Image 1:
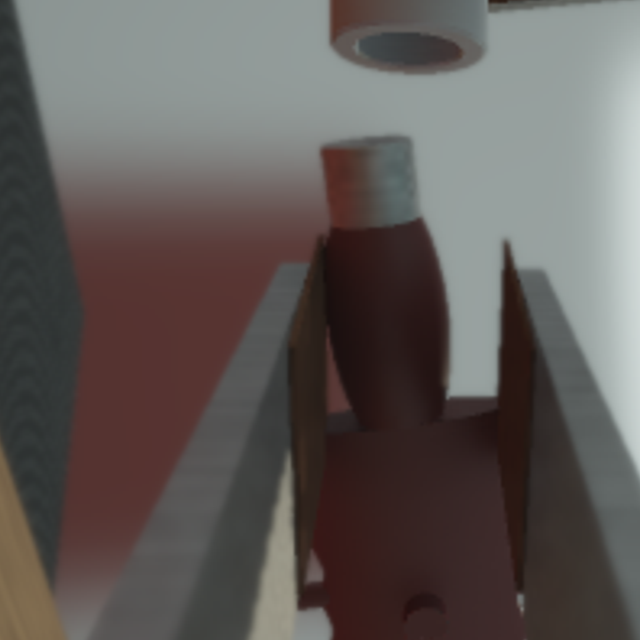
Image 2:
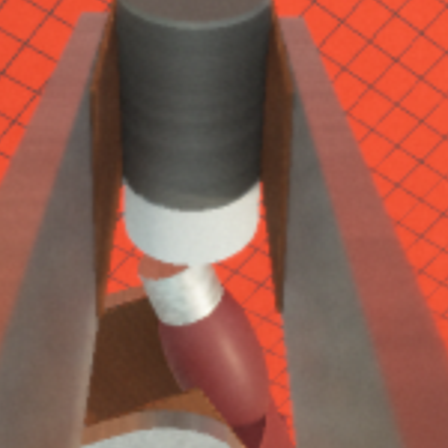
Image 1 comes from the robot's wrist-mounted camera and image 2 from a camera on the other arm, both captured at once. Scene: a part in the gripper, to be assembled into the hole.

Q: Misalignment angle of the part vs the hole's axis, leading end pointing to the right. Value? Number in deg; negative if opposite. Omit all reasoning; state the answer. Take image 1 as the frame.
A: -8
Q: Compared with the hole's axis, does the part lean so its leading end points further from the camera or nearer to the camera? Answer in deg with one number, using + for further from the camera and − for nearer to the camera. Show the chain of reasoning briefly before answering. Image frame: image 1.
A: If it were straight, the part would be seen about 76° from end-on
It's seen about 96° from end-on
Its back end leans 96 - 76 = 20° further from the camera, so its leading end points nearer to the camera
Answer: -20
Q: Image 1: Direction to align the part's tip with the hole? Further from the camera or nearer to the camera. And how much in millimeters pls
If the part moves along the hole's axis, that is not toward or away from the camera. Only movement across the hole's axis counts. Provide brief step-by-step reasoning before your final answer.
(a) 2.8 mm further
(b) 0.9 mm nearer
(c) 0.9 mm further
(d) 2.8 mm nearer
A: Image 1: leading end at (366, 141), hole at (409, 51)
Image 2: leading end at (169, 256), hole at (191, 220)
Let g be the gap along the axis, d the offset away from image 1's camera, and s the offset to the right in image 1
s ≈ -4.2 mm
In image 1 it looks 9.0 mm out along the axis: 0.95 g + 0.32 d + 0.01 s = 9.0
In image 2 it looks -2.9 mm across the axis (right is positive): 1.0 d + 0.03 s = -2.9
Solving: g = 10.5 mm, d = -2.8 mm
Answer: a
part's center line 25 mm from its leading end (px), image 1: (396, 376)
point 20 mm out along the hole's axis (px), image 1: (407, 242)
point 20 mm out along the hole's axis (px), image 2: (190, 329)
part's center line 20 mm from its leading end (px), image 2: (219, 362)
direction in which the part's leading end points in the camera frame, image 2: [-0.27, -0.83, -0.48]
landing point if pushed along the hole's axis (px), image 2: (169, 197)
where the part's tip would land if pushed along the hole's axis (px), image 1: (367, 39)
